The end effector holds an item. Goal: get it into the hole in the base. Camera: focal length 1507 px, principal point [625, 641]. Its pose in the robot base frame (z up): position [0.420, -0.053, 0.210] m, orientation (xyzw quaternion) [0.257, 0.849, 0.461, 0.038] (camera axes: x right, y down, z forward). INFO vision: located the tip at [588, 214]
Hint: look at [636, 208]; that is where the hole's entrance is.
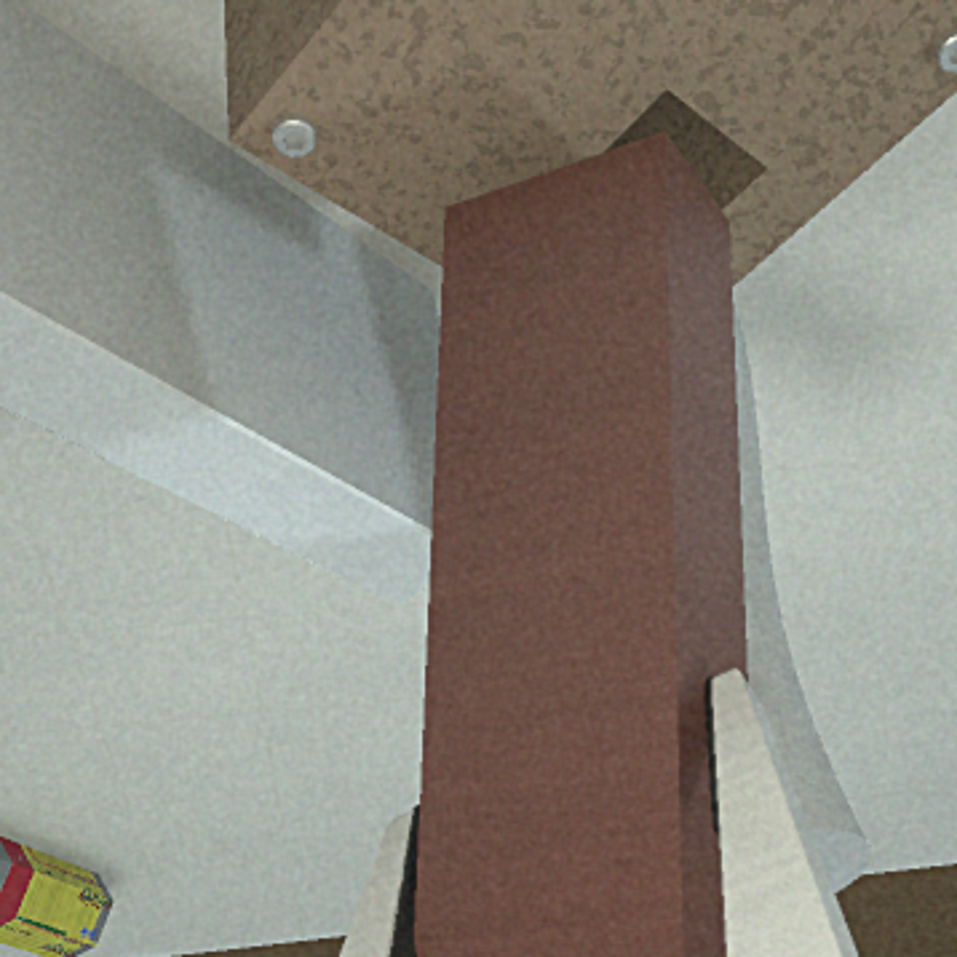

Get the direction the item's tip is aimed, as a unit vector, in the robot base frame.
[-0.26, -0.14, -0.96]
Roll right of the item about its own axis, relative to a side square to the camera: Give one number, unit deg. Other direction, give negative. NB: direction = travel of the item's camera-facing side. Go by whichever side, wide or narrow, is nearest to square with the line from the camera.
-28
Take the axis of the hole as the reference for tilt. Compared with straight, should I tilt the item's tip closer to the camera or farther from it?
Farther from the camera.
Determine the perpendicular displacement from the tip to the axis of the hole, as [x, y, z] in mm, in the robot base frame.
[-3.0, 10.8, 0.0]
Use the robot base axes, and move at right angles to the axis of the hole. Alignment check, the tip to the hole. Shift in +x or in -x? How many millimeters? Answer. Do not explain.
-x, 3 mm
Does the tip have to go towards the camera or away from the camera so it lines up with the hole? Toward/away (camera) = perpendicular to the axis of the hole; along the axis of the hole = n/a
Away
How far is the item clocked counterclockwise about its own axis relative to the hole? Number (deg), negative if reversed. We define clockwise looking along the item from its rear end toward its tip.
-18
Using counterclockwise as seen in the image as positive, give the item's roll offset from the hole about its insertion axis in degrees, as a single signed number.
-18
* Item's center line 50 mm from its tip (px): [588, 590]
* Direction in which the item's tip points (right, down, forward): [-0.01, -0.93, 0.36]
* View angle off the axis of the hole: 40°
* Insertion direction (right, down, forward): [-0.17, -0.80, 0.57]
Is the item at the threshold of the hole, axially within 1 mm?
No
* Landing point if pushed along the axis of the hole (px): [576, 163]
